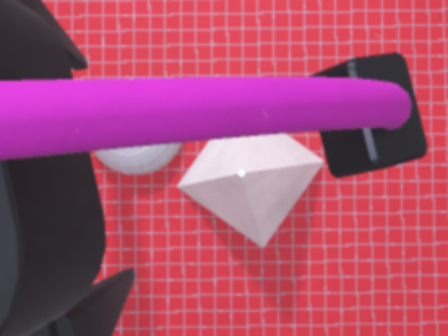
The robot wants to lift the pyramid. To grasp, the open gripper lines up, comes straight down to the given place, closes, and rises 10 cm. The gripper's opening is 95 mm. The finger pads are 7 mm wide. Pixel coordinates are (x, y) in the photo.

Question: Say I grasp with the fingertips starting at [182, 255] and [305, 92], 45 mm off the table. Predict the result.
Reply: It's held firmly, and lifts cleanly.
